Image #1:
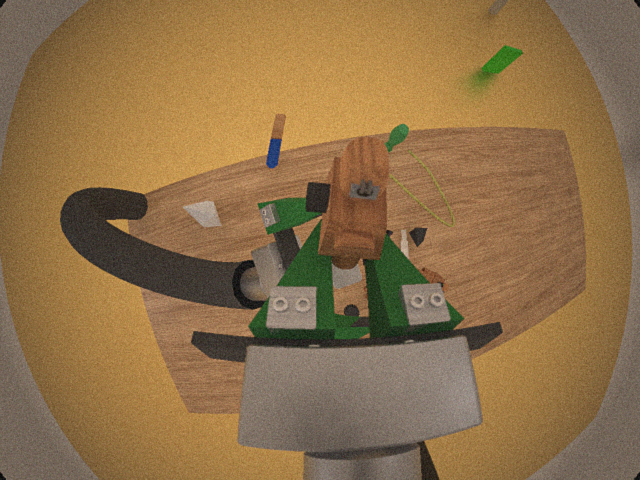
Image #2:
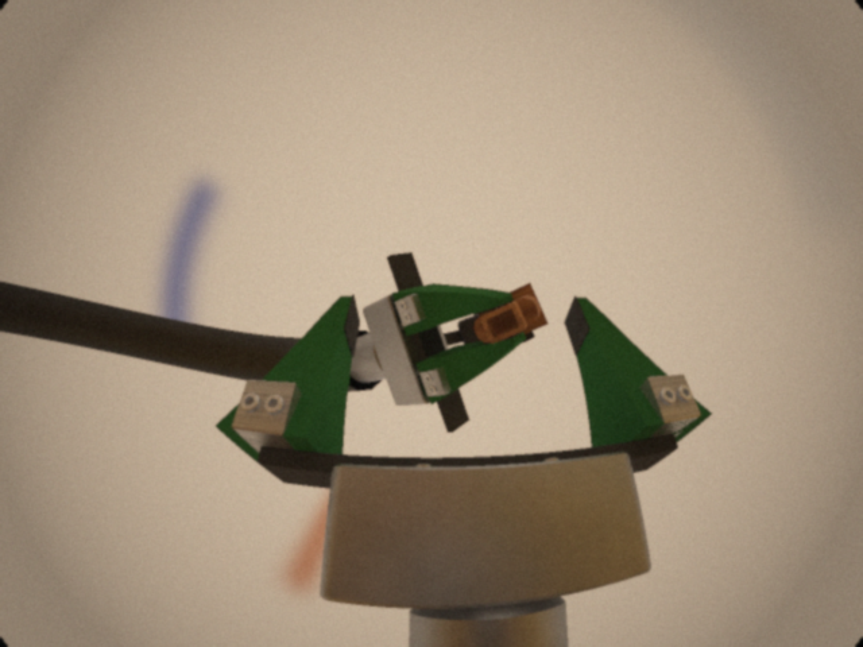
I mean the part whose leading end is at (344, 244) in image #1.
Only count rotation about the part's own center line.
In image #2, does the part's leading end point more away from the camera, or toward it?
Toward

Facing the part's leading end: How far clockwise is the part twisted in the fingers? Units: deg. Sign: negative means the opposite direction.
-6

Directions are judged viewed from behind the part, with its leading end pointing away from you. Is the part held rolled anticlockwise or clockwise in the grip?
Clockwise
